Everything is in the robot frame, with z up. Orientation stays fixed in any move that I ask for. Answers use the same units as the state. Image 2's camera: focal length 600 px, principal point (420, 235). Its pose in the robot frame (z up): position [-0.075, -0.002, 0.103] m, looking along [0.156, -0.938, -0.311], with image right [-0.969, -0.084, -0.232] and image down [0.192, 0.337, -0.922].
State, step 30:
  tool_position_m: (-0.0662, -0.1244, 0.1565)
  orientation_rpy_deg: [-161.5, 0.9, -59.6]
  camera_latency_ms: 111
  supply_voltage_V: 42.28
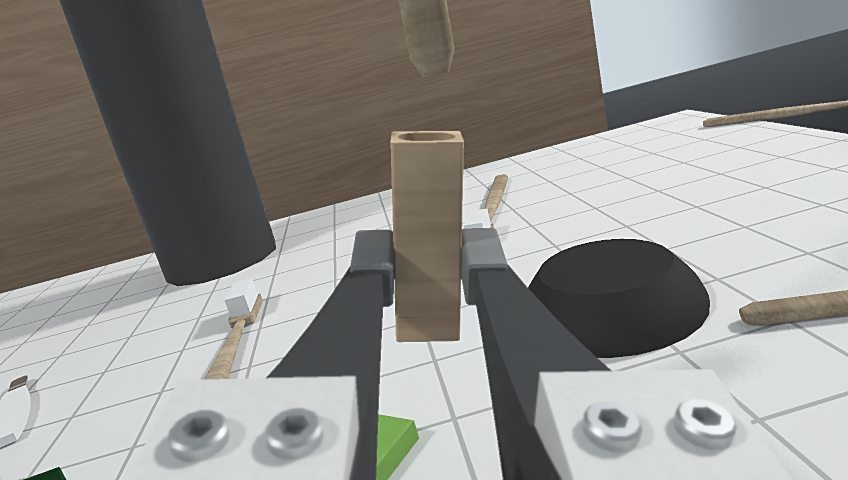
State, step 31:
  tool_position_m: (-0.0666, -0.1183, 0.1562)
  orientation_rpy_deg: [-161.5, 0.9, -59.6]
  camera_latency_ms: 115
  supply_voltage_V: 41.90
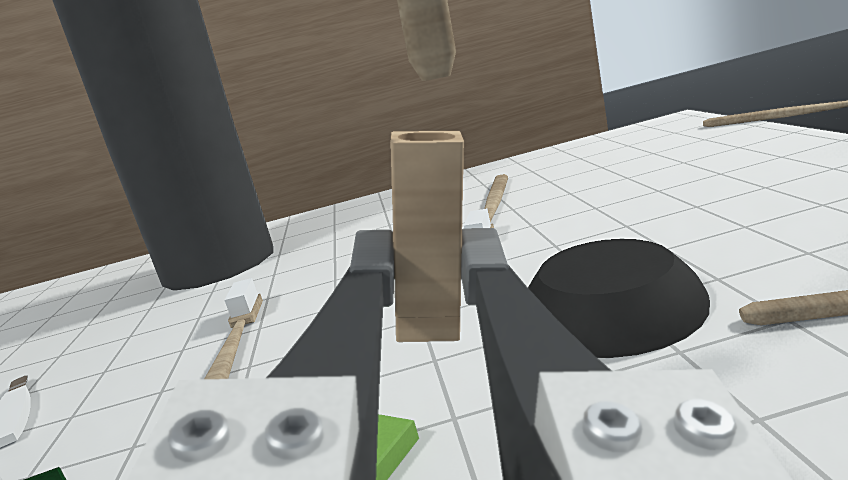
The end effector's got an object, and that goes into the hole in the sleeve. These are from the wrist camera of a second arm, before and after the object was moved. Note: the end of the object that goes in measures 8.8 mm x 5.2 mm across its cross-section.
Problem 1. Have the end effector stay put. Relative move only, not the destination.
(0.0000, 0.0000, 0.0000)
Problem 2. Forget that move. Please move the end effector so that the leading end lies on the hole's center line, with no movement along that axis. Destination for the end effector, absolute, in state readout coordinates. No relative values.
(-0.0649, -0.1163, 0.1565)
